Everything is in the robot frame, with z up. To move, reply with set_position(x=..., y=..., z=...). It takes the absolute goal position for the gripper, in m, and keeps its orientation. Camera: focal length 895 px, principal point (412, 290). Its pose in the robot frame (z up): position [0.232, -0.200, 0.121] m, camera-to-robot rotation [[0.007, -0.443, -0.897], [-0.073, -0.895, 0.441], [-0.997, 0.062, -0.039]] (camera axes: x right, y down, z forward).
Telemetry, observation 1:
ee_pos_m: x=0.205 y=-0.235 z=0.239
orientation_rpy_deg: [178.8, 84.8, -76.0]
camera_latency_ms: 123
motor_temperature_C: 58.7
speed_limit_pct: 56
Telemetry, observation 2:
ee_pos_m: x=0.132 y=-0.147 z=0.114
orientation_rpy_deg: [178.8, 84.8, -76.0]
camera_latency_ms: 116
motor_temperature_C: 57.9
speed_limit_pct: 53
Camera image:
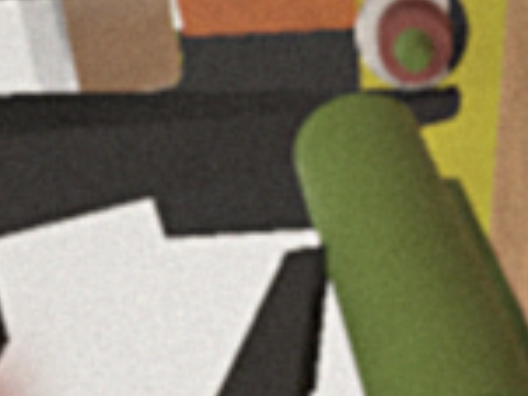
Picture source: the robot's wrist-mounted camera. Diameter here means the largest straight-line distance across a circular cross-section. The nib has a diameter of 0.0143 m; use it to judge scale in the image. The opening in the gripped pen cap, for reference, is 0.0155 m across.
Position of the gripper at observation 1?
x=0.205 y=-0.235 z=0.239
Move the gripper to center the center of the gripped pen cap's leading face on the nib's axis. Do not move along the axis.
set_position(x=0.137, y=-0.144, z=0.105)
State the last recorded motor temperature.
57.9 C
